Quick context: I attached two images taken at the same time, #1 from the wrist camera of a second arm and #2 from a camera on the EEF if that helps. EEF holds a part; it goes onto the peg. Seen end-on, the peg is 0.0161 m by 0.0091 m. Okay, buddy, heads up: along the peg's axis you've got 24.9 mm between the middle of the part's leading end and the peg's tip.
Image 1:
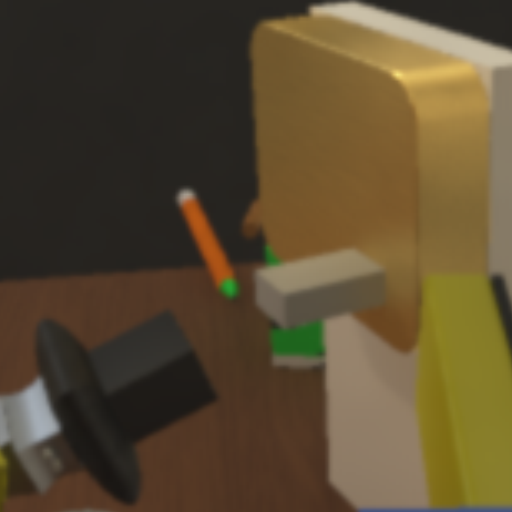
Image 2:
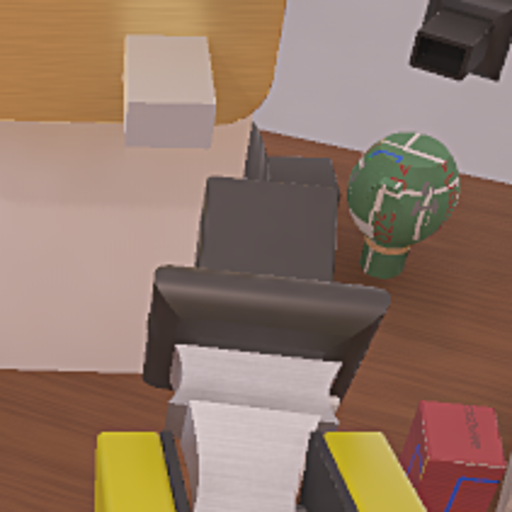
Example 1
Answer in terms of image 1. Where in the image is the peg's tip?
(269, 299)
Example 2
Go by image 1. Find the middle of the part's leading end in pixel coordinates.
(194, 352)
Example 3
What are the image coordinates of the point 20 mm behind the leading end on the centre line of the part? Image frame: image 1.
(111, 396)
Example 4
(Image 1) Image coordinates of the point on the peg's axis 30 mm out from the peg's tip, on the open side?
(147, 328)
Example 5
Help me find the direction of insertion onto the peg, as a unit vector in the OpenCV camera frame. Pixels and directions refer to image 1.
[0.90, -0.22, 0.37]
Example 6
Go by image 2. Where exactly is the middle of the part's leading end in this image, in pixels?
(266, 207)
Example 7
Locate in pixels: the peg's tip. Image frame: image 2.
(169, 125)
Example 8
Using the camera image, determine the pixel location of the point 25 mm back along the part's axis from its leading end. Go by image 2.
(255, 334)
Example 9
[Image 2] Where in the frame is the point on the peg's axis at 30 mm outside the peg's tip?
(177, 219)
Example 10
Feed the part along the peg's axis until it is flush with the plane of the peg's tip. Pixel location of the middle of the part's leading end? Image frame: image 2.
(252, 130)
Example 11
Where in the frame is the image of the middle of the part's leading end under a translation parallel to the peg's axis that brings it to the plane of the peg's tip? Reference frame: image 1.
(298, 326)
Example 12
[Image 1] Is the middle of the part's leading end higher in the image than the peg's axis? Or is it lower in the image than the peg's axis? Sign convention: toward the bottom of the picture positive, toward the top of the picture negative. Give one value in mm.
7.5
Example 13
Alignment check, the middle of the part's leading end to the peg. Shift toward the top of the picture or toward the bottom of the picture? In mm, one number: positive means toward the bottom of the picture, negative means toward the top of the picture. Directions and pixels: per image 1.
-7.5
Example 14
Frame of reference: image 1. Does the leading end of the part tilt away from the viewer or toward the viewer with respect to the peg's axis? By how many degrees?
15° toward
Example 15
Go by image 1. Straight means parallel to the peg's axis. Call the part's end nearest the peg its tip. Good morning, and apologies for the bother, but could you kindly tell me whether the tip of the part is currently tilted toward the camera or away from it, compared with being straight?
Toward
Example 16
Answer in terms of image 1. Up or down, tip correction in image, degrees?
Down 14°
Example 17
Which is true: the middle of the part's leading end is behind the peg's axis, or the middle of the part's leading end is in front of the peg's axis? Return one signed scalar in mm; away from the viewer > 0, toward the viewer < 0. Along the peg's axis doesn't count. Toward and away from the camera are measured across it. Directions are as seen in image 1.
-13.3
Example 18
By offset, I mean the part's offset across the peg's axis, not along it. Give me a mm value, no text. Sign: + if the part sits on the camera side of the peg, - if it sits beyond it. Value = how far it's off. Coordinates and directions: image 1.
13.3
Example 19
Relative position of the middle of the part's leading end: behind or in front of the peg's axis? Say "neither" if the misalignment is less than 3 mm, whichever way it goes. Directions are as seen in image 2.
behind
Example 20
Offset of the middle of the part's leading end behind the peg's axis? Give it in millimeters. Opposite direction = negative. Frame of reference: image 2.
4.1
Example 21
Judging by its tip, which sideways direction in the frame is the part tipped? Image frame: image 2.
Right
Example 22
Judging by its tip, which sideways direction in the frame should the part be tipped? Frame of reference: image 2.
Left
